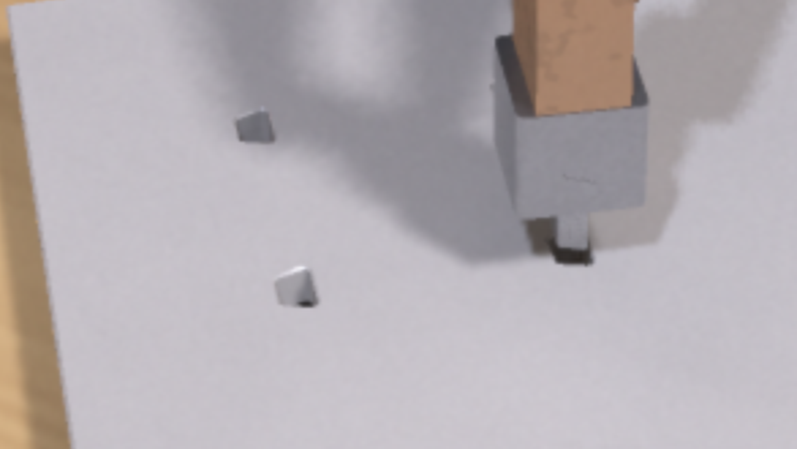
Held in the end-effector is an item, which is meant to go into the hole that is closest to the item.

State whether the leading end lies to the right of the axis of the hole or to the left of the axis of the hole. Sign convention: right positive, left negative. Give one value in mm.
0
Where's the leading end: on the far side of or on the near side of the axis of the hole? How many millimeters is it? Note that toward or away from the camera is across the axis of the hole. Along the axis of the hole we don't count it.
0 mm
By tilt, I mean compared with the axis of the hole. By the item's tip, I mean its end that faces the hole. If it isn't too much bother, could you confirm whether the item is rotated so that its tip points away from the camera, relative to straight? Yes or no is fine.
Yes
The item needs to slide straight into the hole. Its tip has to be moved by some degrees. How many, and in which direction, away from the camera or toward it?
4 degrees, toward the camera.
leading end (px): (567, 233)
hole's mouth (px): (569, 247)
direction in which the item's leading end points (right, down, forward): [0.00, 0.82, 0.58]
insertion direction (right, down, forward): [0.05, 0.85, 0.52]
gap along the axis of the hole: 2 mm
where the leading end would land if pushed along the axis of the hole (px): (568, 246)
